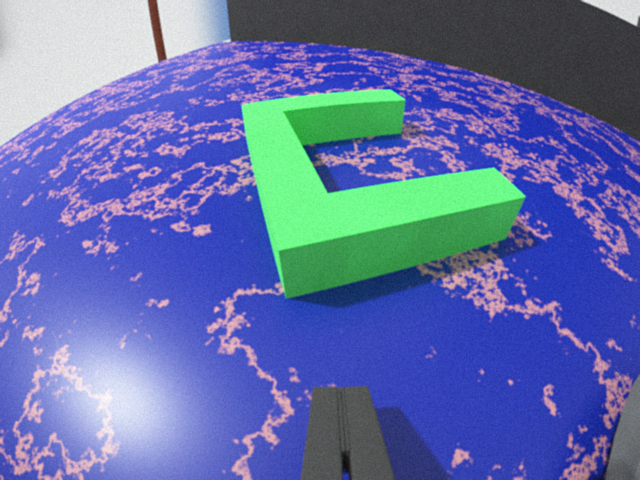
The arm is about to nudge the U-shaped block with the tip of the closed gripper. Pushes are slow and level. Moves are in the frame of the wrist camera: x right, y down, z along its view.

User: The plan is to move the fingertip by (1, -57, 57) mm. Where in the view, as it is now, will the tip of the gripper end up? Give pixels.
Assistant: (336, 231)

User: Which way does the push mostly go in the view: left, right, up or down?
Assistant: up

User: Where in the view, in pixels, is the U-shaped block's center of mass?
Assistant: (334, 159)

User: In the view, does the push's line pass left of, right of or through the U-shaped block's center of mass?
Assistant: Through it

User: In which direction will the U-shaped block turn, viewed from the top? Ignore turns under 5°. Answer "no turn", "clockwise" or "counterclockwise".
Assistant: no turn

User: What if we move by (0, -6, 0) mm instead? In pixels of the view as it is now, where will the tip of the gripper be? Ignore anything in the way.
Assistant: (340, 383)
